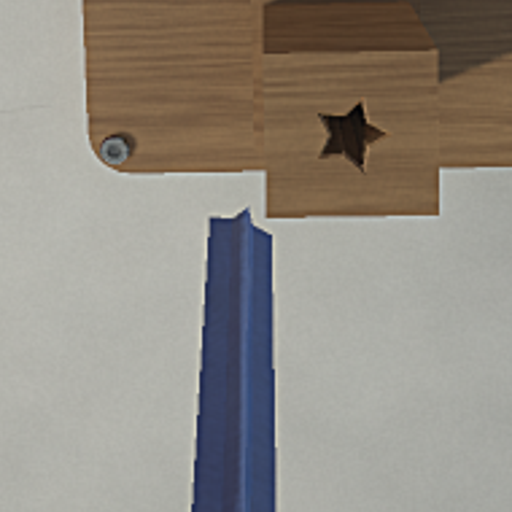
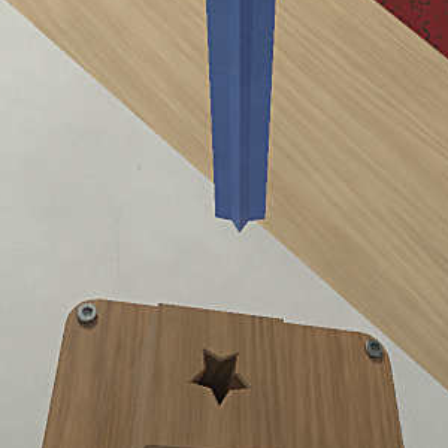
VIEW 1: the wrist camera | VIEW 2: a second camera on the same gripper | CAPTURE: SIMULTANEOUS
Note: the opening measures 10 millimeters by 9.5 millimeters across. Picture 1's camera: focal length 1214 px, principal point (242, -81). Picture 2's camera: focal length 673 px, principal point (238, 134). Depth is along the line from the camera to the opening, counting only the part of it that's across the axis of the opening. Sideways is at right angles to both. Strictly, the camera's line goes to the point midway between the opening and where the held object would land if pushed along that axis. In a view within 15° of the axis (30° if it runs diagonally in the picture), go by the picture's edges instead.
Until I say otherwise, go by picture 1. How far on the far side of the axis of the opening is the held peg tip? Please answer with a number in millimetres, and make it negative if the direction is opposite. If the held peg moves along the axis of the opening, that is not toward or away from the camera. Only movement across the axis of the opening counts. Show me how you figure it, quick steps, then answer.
Picture 1: tip at (237, 233), opening at (351, 135)
Picture 2: tip at (240, 211), opening at (220, 375)
Let g be the gap along the axis, d the offset away from picture 1's camera, and s the offset to the right in picture 1
s ≈ -16.3 mm
In picture 1 it looks 8.6 mm out along the axis: 0.31 g + 0.94 d + 0.14 s = 8.6
In picture 2 it looks 23.1 mm out along the axis: 0.44 g - 0.48 d - 0.75 s = 23.1
Solving: g = 27.5 mm, d = 2.5 mm
So: 2.5
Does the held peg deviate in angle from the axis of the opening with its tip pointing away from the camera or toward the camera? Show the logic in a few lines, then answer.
Tip at (237, 233)
30 mm back along its center line: (232, 418)
If it were straight, that would be at (230, 350)
The difference has a component of 73.3 px away from the camera
At about 9.46 px/mm, that's 73.3 / 9.46 = 7.7 mm
Its tail end leans asin(7.7 / 30) = 15° that way, so its tip points toward the camera
So: toward
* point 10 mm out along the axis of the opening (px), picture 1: (356, 157)
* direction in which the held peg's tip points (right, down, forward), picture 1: [0.01, -0.38, 0.92]
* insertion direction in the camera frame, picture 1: [0.02, -0.13, 0.99]
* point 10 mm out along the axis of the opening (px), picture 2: (235, 352)
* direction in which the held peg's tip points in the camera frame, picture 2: [0.00, 0.68, 0.73]
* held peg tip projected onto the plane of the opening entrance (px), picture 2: (203, 292)
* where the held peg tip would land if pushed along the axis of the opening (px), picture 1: (241, 161)
